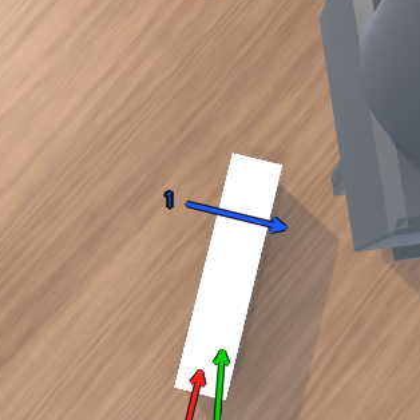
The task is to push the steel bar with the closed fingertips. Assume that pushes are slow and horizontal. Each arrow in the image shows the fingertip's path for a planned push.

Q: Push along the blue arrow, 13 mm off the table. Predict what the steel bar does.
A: It slides, and turns clockwise by about 35° (seen from above).
